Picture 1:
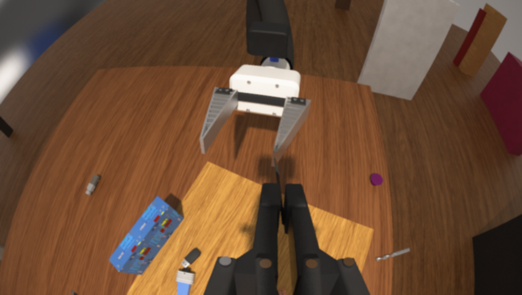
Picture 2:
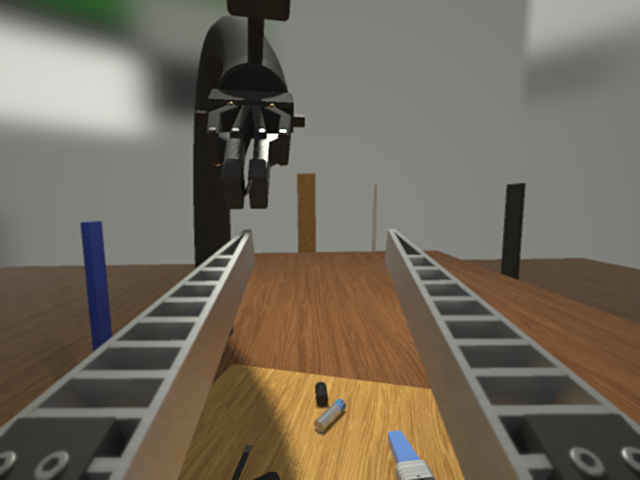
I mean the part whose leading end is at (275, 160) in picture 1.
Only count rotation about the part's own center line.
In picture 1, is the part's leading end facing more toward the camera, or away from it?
Away
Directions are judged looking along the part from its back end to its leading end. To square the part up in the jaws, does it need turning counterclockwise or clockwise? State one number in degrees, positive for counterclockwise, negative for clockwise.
-18.3
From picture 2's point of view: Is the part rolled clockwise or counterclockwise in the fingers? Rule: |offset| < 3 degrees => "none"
Clockwise
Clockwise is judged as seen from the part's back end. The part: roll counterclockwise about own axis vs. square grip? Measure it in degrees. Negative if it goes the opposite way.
18.3
